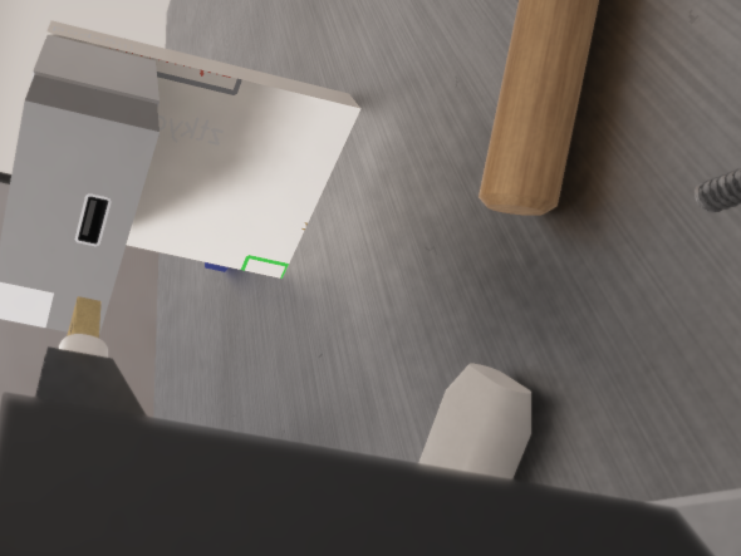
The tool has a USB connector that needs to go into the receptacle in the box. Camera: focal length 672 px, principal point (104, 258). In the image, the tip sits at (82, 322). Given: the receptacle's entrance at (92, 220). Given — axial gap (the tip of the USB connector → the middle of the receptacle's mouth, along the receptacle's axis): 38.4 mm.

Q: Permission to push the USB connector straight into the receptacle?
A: Yes. It's lined up and straight, so guide it straight in.
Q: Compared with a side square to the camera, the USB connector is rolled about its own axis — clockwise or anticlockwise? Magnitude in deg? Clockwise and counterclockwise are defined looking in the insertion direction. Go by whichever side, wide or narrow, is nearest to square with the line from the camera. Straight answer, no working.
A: Clockwise, 7.7°
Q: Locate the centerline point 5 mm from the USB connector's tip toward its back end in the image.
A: (81, 340)
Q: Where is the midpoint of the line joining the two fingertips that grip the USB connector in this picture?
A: (66, 403)
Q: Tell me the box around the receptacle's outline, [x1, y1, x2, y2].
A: [77, 195, 108, 244]
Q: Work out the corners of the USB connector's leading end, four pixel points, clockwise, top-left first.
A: (77, 295), (101, 300), (87, 349), (64, 344)
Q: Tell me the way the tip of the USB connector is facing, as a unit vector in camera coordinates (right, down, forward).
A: [0.03, -0.55, 0.84]
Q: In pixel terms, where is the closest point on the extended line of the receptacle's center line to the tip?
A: (82, 323)
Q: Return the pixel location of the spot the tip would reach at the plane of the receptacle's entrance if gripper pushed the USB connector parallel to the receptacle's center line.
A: (92, 220)
